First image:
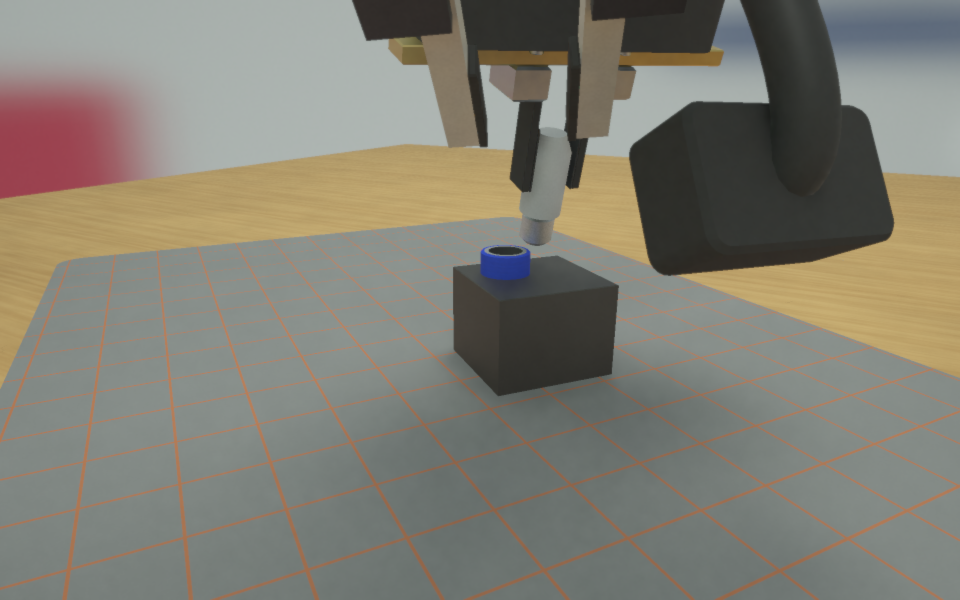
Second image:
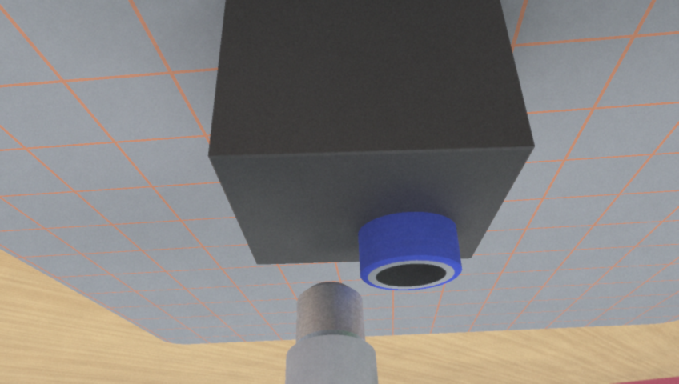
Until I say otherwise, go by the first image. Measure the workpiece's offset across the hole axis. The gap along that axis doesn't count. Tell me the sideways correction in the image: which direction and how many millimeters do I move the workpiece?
Left, 11.9 mm
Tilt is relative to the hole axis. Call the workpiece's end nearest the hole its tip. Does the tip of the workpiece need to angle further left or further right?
Further right
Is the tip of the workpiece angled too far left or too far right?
Too far left
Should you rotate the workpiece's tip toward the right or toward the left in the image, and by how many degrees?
Toward the right, 6°
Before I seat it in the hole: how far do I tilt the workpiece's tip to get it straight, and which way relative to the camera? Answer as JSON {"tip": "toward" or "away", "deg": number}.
{"tip": "toward", "deg": 15}
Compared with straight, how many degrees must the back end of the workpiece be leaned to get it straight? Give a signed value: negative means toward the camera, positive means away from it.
+15°
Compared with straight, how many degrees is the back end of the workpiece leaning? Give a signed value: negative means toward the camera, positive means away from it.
-15°
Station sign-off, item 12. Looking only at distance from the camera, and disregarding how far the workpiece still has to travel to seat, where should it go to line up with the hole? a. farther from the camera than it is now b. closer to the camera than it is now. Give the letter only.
b
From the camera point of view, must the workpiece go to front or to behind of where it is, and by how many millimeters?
To front, 13.0 mm
